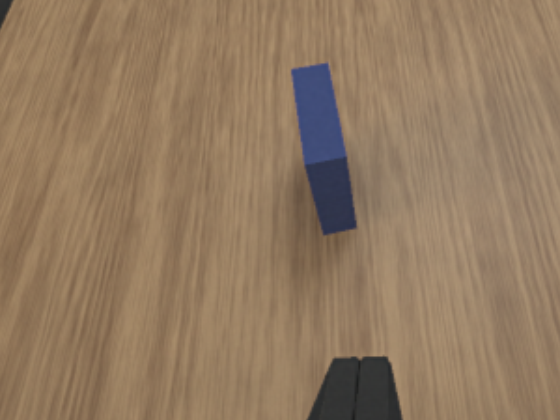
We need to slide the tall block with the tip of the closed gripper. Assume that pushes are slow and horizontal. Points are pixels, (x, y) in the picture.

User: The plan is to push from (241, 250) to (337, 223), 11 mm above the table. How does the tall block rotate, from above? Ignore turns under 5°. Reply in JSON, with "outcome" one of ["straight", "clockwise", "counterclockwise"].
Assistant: {"outcome": "counterclockwise"}
